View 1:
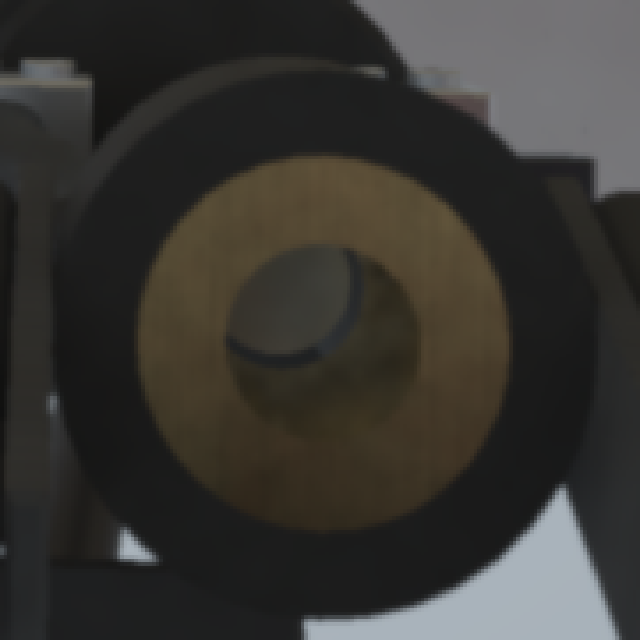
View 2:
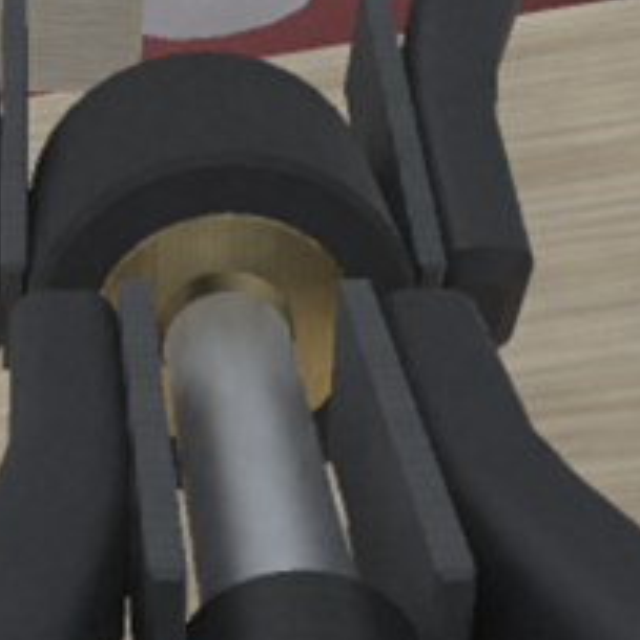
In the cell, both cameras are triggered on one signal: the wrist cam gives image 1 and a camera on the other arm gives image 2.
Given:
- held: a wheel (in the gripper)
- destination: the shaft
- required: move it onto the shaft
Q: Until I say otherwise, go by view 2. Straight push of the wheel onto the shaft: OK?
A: Yes. It's lined up and straight, so slide it straight on.
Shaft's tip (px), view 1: (277, 281)
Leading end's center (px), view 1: (281, 285)
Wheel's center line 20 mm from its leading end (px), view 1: (319, 337)
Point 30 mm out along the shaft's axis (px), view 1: (338, 363)
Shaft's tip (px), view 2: (227, 347)
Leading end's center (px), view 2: (224, 333)
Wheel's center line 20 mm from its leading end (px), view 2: (201, 218)
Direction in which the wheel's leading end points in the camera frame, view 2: [0.00, 0.34, -0.94]
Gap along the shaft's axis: 2.1 mm
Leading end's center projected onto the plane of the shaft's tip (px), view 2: (227, 348)
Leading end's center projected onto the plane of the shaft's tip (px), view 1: (277, 280)
